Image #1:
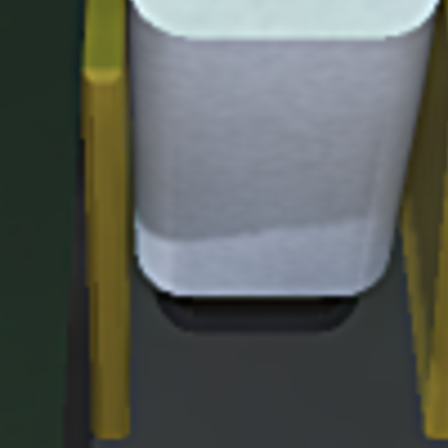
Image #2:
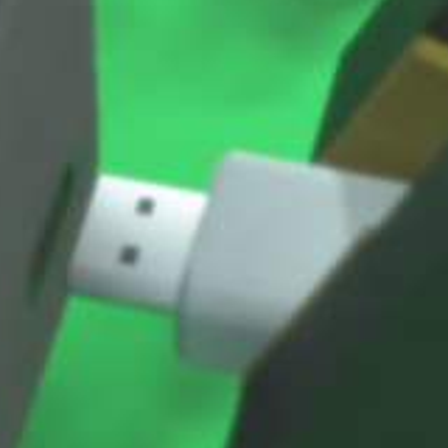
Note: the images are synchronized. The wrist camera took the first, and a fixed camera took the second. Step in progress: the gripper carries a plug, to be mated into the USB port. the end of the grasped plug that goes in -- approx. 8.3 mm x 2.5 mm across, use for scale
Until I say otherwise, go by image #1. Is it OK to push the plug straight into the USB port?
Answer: Yes. It's lined up and straight, so slide it straight in.
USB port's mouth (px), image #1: (257, 288)
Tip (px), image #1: (258, 274)
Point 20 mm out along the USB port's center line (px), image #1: (269, 123)
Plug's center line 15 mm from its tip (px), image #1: (267, 152)
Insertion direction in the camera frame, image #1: [0.00, 0.55, 0.84]
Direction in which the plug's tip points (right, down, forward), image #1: [0.00, 0.55, 0.84]
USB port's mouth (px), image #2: (52, 226)
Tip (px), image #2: (82, 233)
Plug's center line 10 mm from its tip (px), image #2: (251, 266)
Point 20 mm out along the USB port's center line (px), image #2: (391, 292)
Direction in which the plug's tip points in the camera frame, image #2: [-0.97, -0.17, 0.15]
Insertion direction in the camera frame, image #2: [-0.97, -0.17, 0.15]
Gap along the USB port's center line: 0.18 cm
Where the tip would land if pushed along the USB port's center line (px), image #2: (52, 227)
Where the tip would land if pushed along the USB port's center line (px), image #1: (257, 287)
